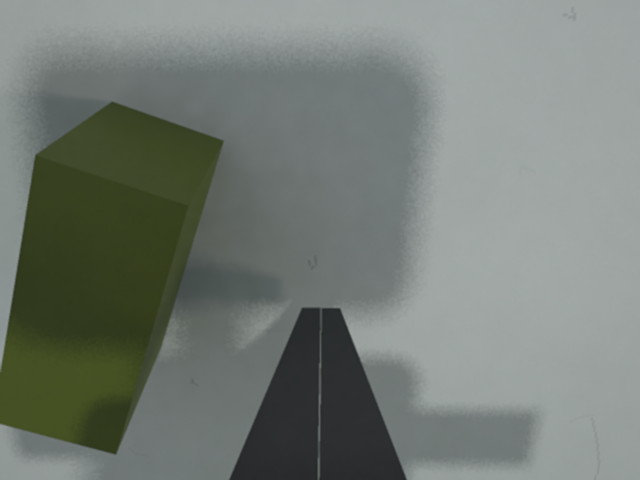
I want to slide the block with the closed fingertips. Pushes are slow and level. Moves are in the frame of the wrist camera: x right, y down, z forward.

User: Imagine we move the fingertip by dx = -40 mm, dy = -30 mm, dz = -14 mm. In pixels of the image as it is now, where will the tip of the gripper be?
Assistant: (91, 156)

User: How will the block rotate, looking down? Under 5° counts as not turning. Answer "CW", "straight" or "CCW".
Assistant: CCW

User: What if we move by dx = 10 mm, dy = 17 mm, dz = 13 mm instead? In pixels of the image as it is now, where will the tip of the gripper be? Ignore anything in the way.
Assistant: (367, 387)

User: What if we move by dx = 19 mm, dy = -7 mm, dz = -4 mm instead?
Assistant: (418, 285)

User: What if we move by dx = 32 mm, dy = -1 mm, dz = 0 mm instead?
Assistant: (482, 311)

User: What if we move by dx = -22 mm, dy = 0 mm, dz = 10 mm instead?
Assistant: (216, 312)

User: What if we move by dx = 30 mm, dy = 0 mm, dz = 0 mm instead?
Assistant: (474, 318)
